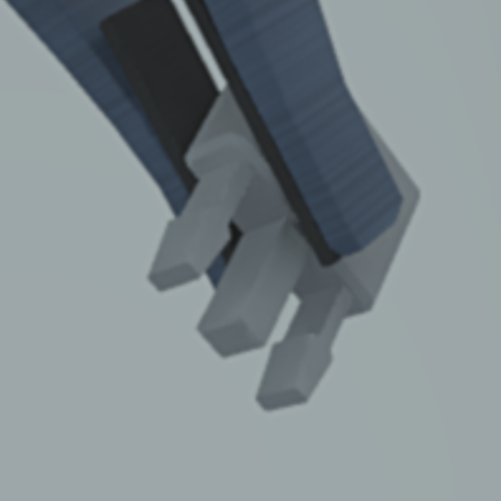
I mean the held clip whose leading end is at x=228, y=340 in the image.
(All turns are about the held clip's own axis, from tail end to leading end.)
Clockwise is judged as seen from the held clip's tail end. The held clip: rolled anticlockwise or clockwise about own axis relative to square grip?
anticlockwise

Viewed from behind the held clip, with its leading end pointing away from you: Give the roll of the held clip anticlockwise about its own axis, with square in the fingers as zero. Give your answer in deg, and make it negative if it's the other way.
3.6

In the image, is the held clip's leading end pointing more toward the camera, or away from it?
toward

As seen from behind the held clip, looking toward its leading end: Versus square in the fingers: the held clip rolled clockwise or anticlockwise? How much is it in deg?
anticlockwise, 3.6 deg
